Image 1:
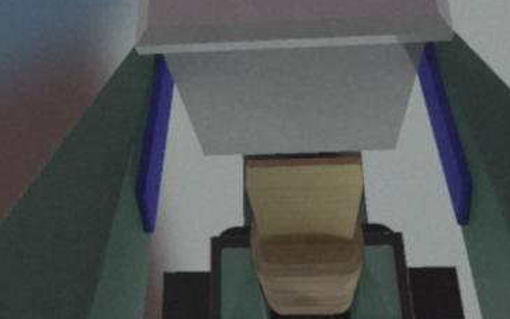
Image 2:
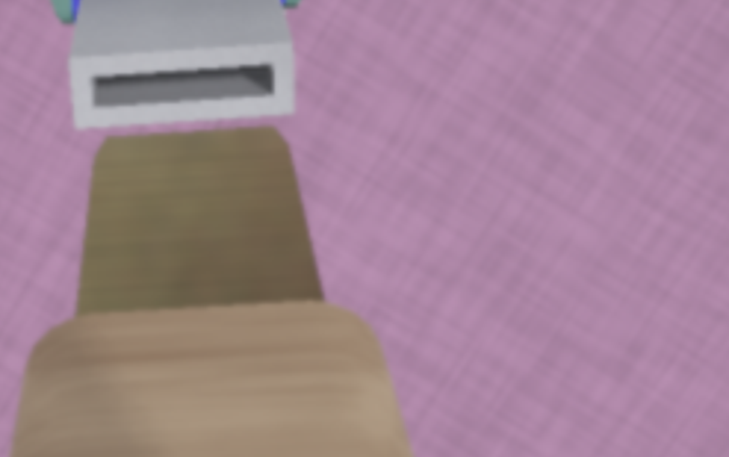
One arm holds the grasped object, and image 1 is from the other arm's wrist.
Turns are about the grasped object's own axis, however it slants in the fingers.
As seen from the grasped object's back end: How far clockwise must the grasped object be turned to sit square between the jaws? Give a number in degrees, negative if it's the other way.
0.0
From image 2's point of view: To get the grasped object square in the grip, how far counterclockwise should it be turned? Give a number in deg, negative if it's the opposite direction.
0.0
